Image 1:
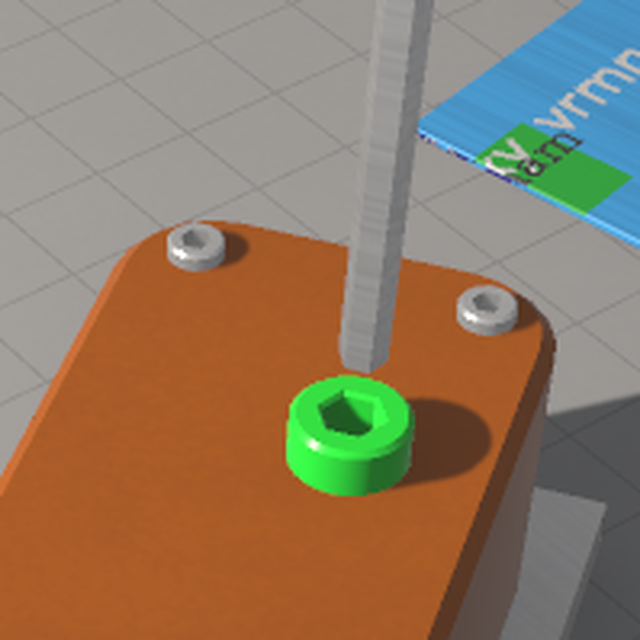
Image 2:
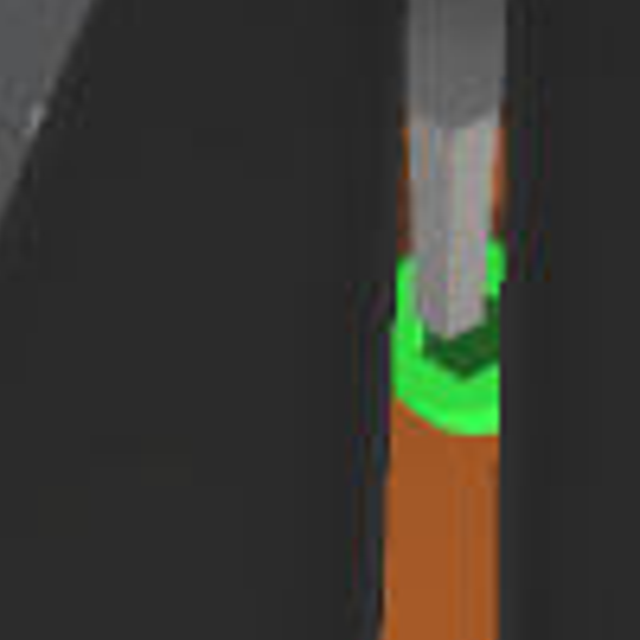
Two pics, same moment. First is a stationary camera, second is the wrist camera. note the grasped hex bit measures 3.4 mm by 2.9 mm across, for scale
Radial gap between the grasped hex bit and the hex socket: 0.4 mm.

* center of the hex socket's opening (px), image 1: x=352, y=413
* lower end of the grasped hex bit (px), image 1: x=362, y=357
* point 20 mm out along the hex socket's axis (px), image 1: x=376, y=171
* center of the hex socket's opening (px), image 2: x=463, y=325
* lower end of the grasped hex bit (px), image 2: x=448, y=301
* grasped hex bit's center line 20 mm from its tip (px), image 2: x=451, y=199
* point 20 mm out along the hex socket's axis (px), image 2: x=403, y=247
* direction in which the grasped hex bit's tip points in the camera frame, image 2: [0.06, 0.40, 0.92]
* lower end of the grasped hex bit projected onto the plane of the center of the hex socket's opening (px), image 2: x=461, y=318
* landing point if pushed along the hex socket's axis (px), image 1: x=357, y=413
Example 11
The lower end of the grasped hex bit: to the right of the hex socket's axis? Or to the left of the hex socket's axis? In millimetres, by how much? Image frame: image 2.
0 mm
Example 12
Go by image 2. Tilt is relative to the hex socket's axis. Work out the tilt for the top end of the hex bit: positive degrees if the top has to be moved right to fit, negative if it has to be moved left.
-7°
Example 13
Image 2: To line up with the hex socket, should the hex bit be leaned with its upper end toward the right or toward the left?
Its upper end should be leaned toward the left.
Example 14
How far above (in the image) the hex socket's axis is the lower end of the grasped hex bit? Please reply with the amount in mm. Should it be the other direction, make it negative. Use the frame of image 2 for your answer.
0
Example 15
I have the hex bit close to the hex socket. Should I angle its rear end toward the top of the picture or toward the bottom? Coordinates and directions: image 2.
Bottom
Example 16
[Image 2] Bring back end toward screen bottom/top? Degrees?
Toward screen bottom, 2°
